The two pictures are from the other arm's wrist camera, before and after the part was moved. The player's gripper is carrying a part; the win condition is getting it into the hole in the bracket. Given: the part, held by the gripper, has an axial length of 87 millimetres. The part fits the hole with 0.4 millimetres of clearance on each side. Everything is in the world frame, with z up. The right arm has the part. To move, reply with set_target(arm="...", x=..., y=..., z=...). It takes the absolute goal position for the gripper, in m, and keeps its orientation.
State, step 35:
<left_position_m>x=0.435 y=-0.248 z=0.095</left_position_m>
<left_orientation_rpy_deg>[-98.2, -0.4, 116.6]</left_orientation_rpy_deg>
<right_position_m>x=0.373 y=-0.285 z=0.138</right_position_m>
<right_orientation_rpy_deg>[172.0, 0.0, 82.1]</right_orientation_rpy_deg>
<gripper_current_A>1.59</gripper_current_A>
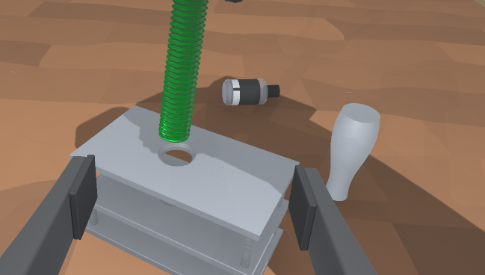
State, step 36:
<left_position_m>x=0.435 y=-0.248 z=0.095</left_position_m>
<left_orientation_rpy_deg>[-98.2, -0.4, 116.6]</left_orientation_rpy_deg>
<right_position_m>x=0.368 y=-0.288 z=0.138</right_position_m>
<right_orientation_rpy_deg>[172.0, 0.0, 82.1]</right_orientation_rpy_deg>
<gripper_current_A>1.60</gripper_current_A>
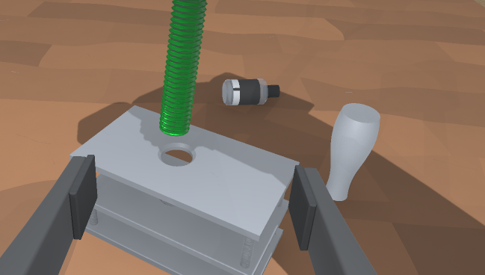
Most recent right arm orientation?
[172.0, 0.0, 82.1]
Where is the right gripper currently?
x=0.368 y=-0.288 z=0.138
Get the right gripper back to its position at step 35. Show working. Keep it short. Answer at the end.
Now at x=0.368 y=-0.288 z=0.138
Move by x=0.005 y=0.003 z=0.000
x: 0.368 + 0.005 = 0.373
y: -0.288 + 0.003 = -0.285
z: 0.138 + 0.000 = 0.138
Answer: set_target(arm="right", x=0.373, y=-0.285, z=0.138)
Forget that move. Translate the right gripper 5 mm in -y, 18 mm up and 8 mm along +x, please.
set_target(arm="right", x=0.376, y=-0.293, z=0.156)
